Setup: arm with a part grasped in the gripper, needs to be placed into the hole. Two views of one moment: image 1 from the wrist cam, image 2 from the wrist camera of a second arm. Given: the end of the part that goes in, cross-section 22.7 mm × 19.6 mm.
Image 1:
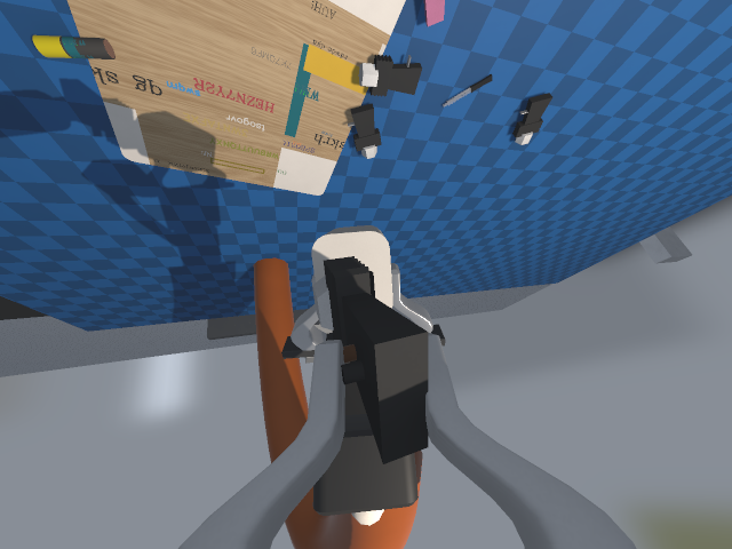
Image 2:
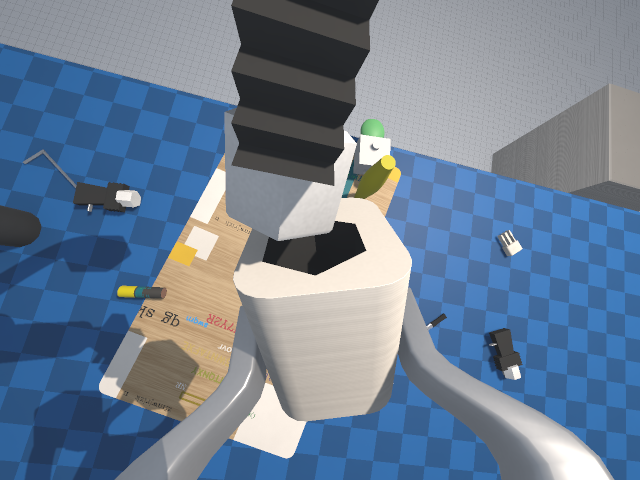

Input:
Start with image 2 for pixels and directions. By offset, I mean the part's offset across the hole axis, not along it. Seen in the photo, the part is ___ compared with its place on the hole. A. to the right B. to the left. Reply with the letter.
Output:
B
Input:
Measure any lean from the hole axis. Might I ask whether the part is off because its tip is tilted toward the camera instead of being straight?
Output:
No
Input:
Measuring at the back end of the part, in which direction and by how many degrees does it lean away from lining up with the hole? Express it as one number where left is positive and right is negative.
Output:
-17°
